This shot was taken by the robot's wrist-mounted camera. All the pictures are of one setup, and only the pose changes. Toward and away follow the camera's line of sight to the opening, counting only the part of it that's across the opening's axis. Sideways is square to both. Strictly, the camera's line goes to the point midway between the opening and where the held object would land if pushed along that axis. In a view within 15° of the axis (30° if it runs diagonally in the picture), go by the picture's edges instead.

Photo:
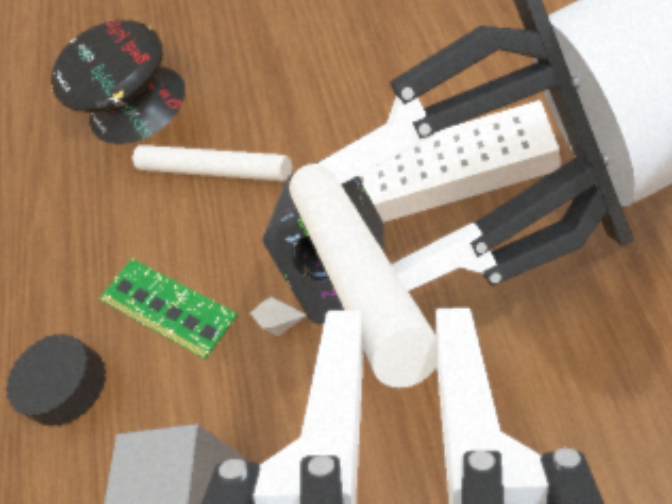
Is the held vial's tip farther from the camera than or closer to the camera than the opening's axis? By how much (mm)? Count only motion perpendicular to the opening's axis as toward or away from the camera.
closer, 31.6 mm
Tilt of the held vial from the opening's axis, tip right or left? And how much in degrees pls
left, 17°
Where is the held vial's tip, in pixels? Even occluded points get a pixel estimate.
[312, 185]
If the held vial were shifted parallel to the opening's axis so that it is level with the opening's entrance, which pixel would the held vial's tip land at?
[316, 174]
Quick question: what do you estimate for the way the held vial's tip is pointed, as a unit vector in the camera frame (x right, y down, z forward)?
[-0.34, -0.44, 0.83]

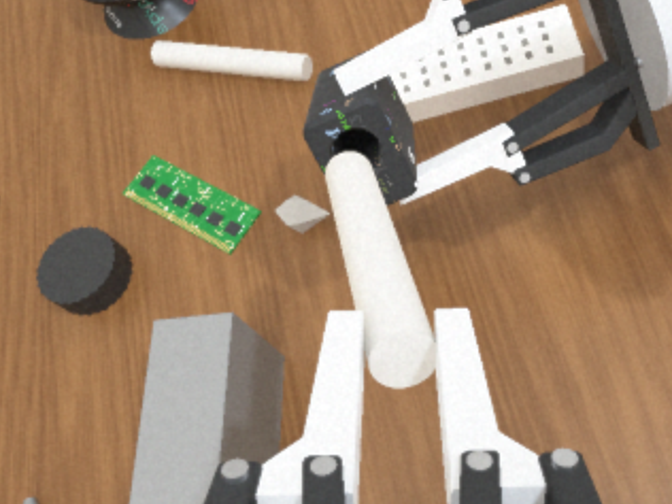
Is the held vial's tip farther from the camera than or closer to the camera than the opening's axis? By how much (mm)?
closer, 4.9 mm
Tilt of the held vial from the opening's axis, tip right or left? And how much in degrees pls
left, 9°
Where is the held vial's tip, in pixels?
[348, 172]
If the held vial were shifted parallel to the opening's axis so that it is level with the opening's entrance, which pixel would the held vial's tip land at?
[352, 139]
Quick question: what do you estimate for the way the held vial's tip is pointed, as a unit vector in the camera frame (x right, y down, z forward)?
[-0.21, -0.49, 0.85]

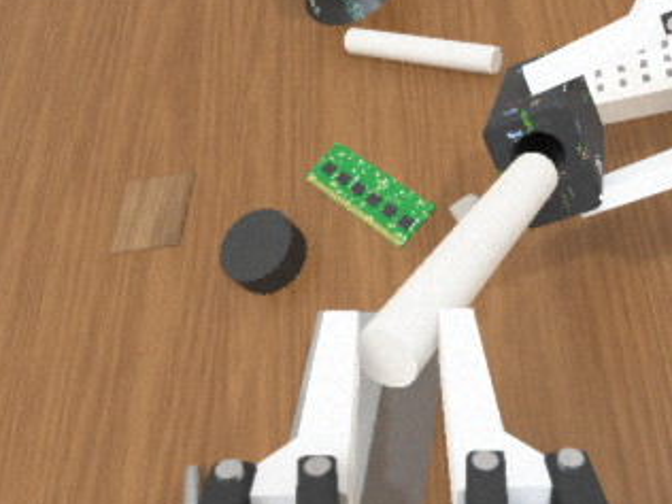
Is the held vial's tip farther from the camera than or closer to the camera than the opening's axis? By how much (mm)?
0.0 mm
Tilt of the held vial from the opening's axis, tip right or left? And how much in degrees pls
right, 14°
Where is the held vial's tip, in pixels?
[535, 174]
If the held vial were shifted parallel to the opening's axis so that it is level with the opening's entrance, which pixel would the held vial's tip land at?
[538, 158]
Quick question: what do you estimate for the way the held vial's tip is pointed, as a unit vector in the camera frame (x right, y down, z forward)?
[0.42, -0.47, 0.77]

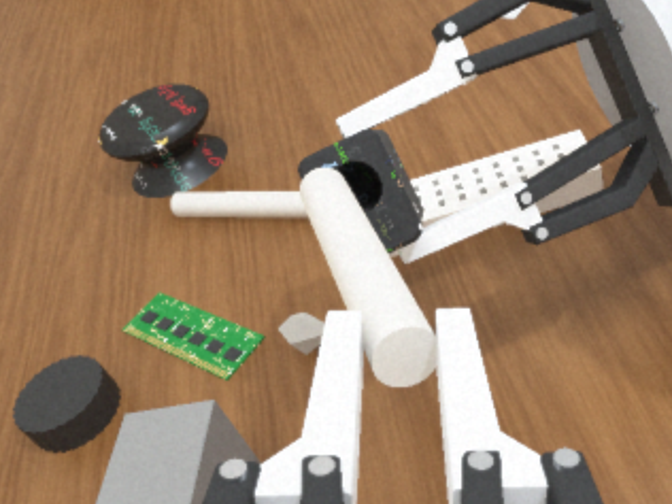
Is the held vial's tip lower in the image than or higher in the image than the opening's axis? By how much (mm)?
higher, 0.5 mm
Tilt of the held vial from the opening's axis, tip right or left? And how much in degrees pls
left, 17°
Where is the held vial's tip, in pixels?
[322, 189]
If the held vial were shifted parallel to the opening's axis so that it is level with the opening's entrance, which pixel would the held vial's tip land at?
[325, 187]
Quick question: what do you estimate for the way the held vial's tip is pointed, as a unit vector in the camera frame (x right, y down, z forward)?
[-0.30, -0.43, 0.85]

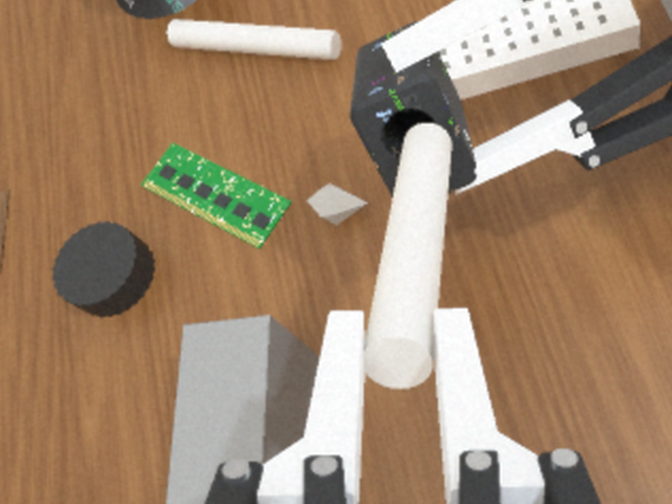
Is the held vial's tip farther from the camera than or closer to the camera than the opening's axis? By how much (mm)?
farther, 2.7 mm
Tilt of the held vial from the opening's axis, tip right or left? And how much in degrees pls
right, 7°
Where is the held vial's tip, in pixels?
[427, 143]
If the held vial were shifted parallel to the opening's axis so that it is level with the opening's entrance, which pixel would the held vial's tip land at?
[427, 142]
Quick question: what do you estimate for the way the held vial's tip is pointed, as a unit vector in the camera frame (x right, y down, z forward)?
[0.06, -0.59, 0.81]

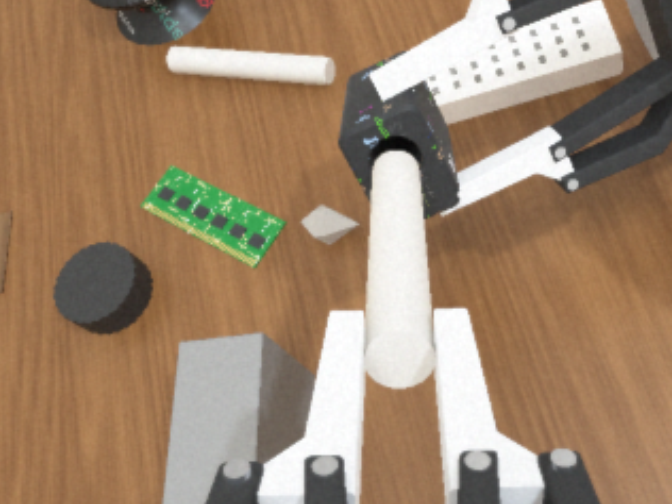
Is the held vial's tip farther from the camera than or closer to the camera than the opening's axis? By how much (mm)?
0.0 mm
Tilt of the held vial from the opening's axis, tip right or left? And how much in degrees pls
0°
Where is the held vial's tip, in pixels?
[396, 171]
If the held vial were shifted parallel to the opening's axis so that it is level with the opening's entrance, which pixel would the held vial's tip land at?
[395, 161]
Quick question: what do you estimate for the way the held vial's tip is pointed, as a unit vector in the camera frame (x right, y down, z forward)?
[-0.05, -0.50, 0.87]

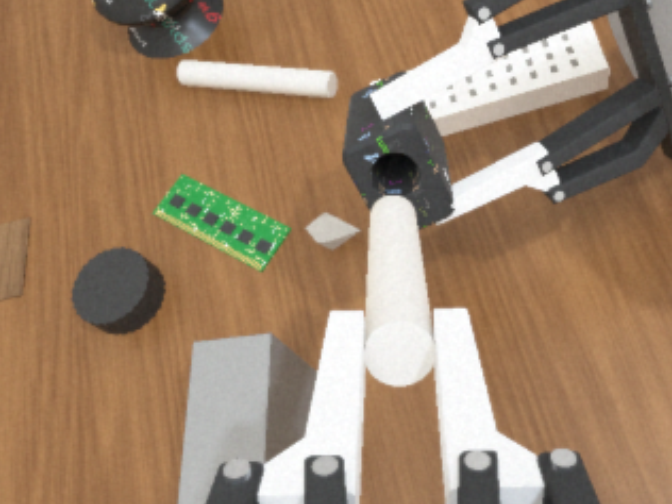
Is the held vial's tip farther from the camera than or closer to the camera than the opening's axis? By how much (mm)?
farther, 2.6 mm
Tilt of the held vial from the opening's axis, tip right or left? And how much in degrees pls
left, 1°
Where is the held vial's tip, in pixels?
[392, 216]
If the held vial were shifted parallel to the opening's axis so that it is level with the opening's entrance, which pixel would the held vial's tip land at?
[392, 182]
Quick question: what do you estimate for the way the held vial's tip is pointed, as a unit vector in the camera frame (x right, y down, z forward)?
[-0.07, -0.34, 0.94]

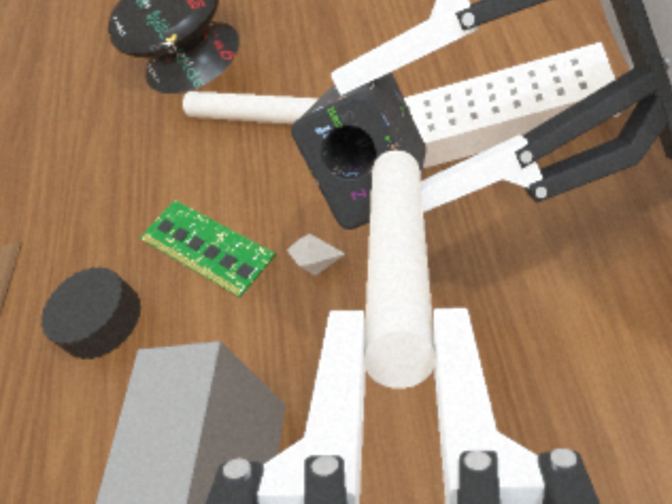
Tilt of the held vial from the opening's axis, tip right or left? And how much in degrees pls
left, 8°
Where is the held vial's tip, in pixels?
[396, 171]
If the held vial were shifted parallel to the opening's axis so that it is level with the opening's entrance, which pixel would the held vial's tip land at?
[396, 168]
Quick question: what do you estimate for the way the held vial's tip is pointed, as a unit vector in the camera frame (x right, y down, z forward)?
[-0.05, -0.50, 0.87]
